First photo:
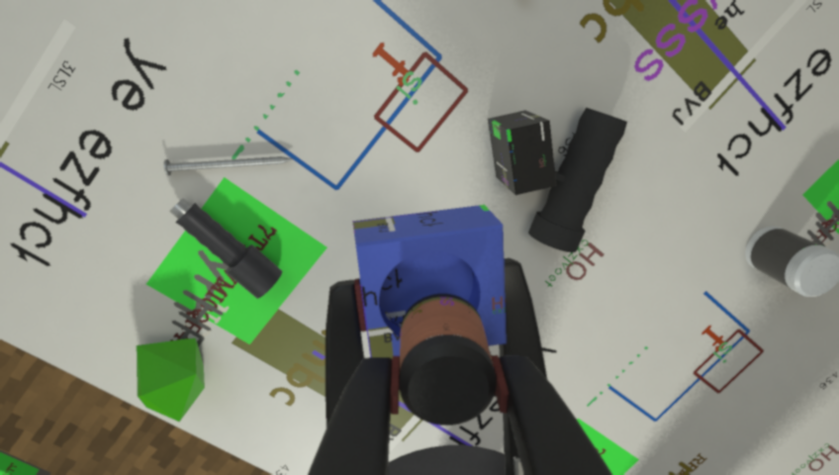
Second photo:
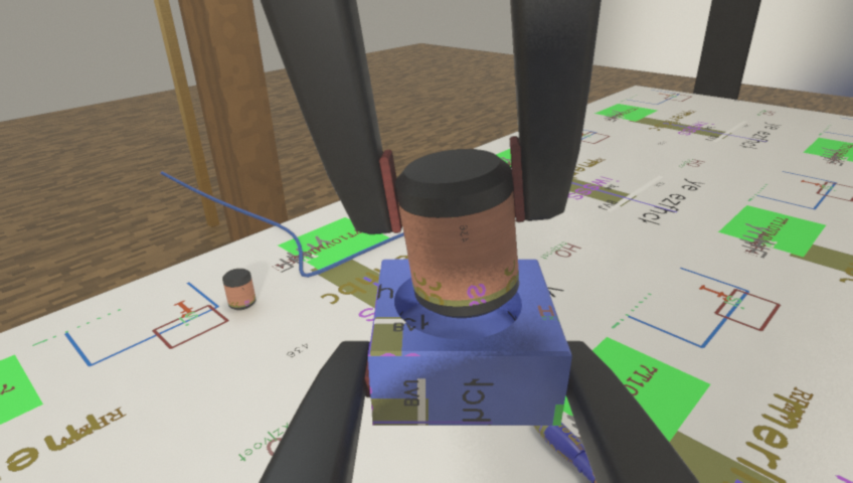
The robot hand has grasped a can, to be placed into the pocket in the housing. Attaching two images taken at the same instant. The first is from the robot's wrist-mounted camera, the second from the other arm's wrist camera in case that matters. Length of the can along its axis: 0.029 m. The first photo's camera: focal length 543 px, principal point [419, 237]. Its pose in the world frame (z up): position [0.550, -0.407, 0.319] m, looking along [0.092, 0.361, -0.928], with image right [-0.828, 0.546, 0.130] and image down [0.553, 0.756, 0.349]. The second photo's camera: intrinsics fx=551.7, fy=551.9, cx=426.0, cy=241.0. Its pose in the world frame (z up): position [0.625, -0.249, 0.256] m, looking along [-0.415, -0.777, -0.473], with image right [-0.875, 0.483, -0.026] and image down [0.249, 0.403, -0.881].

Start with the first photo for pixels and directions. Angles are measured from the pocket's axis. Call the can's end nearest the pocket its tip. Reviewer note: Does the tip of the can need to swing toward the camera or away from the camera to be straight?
The tip needs to swing 2.8° toward the camera.
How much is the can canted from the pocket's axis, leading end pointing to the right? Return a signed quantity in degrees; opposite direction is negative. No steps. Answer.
7.3
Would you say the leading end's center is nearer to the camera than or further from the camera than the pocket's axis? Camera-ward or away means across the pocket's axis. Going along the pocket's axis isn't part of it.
Further
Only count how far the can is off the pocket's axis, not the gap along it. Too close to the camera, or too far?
Too far.
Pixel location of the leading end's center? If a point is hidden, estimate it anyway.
[441, 326]
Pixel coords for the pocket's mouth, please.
[430, 299]
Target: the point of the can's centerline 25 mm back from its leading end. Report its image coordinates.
[447, 380]
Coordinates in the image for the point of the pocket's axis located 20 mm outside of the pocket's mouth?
[444, 335]
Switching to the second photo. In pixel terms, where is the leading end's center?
[467, 293]
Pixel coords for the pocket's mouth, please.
[457, 299]
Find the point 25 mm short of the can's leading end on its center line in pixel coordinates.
[453, 184]
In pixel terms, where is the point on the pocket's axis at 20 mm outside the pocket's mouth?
[460, 220]
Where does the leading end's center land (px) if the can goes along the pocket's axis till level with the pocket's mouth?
[466, 314]
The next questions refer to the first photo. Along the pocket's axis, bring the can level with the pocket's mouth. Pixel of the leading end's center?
[437, 316]
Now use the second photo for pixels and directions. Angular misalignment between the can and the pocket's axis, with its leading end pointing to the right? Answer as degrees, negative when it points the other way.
7.9
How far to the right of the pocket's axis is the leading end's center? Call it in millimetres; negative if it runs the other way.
2
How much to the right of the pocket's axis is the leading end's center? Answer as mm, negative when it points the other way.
2
